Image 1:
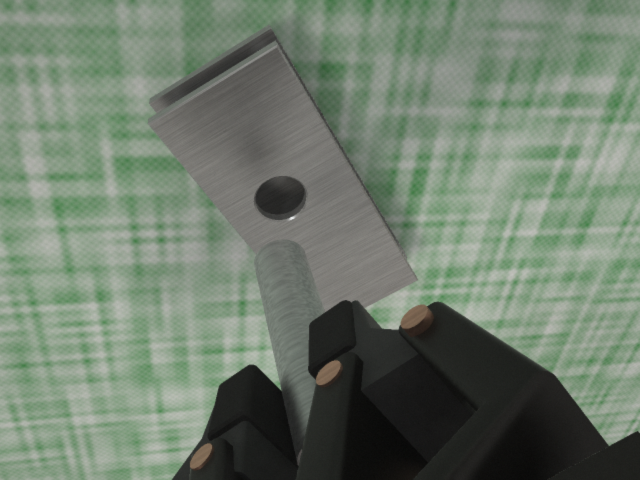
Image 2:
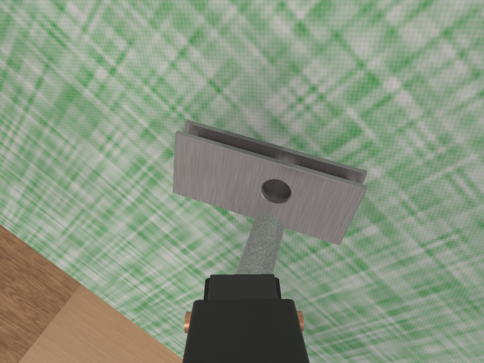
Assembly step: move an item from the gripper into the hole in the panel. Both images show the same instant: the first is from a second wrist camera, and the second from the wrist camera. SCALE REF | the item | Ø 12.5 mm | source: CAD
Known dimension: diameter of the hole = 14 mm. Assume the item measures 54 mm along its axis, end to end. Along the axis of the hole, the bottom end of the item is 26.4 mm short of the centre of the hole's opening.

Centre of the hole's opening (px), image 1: [281, 199]
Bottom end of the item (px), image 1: [280, 261]
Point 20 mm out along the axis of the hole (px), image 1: [292, 243]
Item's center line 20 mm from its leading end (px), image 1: [295, 317]
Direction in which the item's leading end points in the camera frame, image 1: [-0.22, -0.57, 0.79]
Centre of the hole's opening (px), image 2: [275, 192]
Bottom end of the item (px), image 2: [269, 225]
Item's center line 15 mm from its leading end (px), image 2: [260, 254]
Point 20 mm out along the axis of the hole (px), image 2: [266, 220]
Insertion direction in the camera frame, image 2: [0.28, -0.56, 0.78]
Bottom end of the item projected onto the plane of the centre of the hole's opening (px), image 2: [281, 187]
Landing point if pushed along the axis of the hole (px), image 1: [267, 200]

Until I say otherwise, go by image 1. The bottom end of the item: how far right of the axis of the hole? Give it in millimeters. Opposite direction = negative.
-3.8

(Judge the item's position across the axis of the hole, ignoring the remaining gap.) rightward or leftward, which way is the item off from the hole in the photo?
leftward

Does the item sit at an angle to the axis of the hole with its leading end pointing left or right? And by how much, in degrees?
2° left

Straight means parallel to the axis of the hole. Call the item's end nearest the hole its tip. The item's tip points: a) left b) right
a

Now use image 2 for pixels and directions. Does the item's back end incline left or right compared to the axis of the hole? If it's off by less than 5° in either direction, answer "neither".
neither
